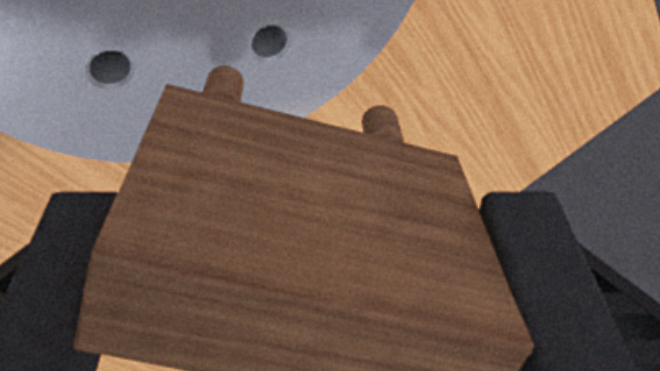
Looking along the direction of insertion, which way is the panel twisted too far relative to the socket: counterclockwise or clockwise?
clockwise
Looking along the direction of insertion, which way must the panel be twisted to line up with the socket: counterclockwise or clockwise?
counterclockwise
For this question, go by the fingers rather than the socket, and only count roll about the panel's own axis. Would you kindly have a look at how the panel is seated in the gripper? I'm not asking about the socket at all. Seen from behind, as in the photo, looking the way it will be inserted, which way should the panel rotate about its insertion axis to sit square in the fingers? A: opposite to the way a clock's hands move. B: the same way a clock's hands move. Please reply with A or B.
A
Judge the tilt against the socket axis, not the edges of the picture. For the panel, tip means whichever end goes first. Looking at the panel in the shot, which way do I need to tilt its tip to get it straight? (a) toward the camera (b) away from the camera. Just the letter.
a
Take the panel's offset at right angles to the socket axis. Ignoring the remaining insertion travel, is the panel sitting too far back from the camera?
Yes.
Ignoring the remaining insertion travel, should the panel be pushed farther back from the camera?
No.
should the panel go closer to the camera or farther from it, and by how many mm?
closer to the camera, 11.0 mm
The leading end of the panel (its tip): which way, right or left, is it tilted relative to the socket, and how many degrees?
Right, 16°
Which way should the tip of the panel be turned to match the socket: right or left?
Left
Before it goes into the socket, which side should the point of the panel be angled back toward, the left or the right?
It should be angled back toward the left.
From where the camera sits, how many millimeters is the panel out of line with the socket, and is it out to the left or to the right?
13.8 mm, to the right
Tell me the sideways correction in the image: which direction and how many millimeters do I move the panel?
Left, 13.8 mm
